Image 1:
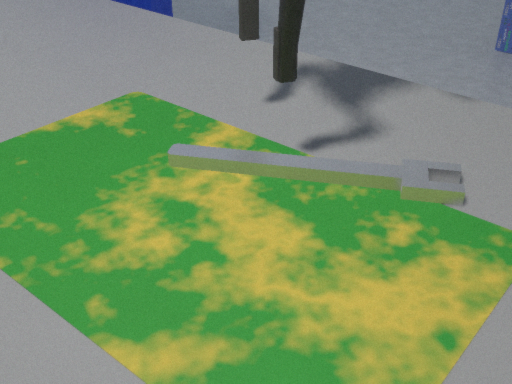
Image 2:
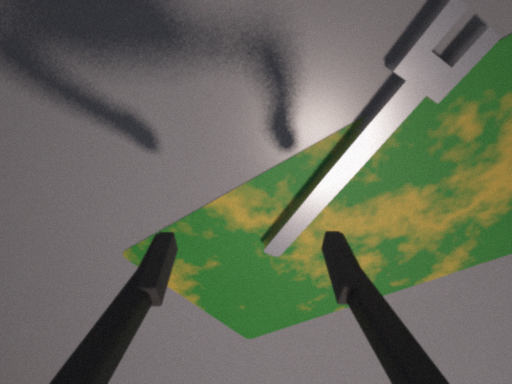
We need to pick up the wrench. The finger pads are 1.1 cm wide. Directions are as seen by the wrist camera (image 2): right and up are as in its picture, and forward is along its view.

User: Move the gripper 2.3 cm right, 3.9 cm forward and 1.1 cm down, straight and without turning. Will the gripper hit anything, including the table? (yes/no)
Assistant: no

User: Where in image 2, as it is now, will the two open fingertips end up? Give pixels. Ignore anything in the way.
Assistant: [227, 246] and [341, 245]

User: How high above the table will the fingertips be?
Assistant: 3.8 cm
